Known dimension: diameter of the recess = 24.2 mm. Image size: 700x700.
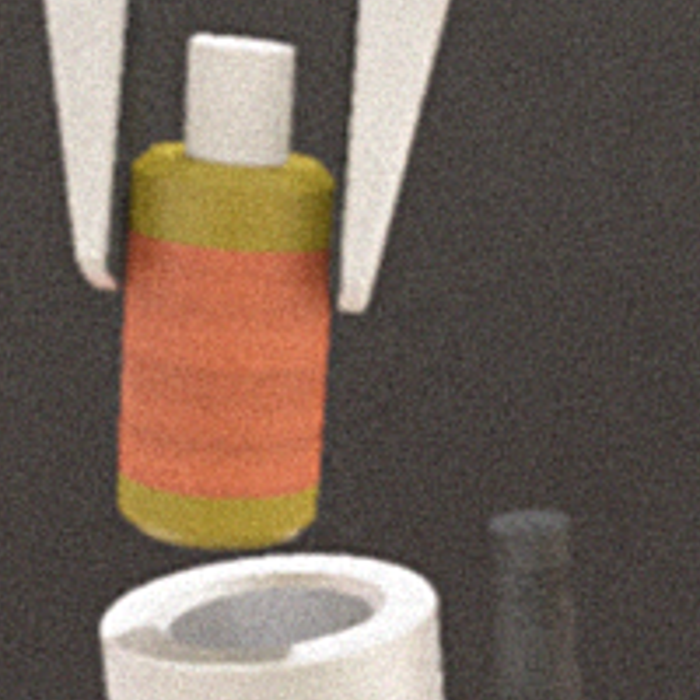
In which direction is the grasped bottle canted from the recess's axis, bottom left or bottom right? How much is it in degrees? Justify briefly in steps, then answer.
Bottom at (216, 524)
50 mm back along its center line: (240, 84)
If it were straight, that would be at (170, 81)
The difference has a component of 69.3 px right
At about 9.53 px/mm, that's 69.3 / 9.53 = 7.3 mm
Its upper end leans asin(7.3 / 50) = 8° that way, so its bottom points left
Answer: left, 8°
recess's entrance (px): (270, 607)
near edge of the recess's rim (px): (274, 642)
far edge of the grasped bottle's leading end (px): (215, 501)
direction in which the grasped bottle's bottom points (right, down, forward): [-0.13, 0.95, 0.29]
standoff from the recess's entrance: 10.6 mm
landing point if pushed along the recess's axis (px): (225, 610)
